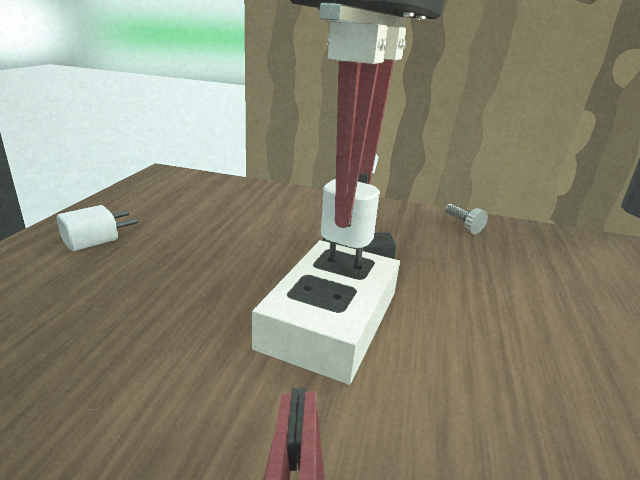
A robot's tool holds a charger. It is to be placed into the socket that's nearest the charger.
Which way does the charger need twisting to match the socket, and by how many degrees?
Counterclockwise, 5°
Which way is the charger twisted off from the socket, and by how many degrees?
Clockwise, 5°
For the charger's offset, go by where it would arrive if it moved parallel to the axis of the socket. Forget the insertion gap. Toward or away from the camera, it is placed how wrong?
Too far away from the camera
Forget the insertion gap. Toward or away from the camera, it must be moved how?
Toward the camera
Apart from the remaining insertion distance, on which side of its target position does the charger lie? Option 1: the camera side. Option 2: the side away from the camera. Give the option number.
2
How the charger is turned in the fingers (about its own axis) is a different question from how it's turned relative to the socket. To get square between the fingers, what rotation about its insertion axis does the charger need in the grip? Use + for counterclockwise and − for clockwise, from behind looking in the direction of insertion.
6°
